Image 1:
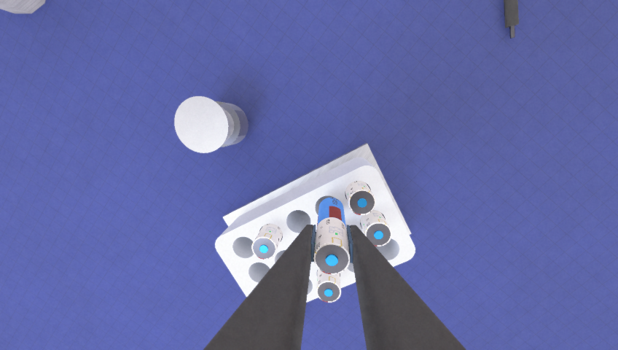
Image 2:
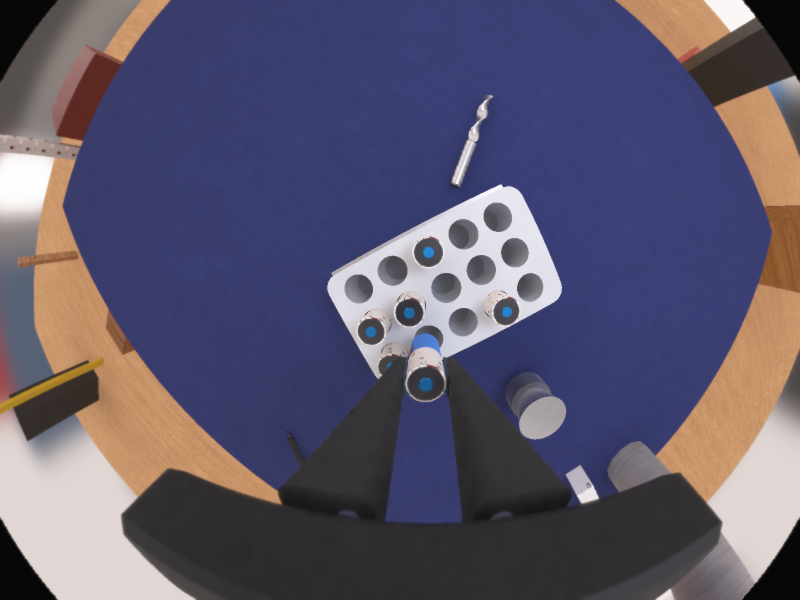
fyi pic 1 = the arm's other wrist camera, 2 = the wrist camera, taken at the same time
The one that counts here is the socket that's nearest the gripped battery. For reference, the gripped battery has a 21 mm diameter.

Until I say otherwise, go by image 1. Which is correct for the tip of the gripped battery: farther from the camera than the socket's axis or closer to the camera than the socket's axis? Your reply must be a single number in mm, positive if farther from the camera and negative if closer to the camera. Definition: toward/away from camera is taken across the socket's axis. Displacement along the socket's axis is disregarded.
-2.8
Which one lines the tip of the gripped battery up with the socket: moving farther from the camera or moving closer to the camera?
farther
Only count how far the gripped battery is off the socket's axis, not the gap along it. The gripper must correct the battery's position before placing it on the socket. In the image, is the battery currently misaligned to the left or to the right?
To the right
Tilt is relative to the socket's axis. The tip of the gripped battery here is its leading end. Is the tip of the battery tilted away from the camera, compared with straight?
No
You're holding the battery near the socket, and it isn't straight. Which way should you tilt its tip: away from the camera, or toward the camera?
away
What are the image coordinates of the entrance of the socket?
[327, 207]
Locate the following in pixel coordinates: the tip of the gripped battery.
[331, 208]
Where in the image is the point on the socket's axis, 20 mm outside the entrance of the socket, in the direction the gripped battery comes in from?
[327, 216]
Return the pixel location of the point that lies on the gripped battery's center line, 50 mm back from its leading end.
[331, 240]
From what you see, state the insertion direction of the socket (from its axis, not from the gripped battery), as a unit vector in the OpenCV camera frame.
[0.07, -0.21, 0.97]
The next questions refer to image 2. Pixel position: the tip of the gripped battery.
[424, 347]
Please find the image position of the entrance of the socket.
[428, 339]
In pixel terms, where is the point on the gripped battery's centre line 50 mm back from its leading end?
[425, 370]
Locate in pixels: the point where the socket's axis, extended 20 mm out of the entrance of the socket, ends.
[429, 348]
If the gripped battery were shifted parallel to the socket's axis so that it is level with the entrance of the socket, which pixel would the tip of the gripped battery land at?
[424, 342]
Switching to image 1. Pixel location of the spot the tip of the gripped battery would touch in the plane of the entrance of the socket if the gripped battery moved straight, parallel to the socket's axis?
[330, 204]
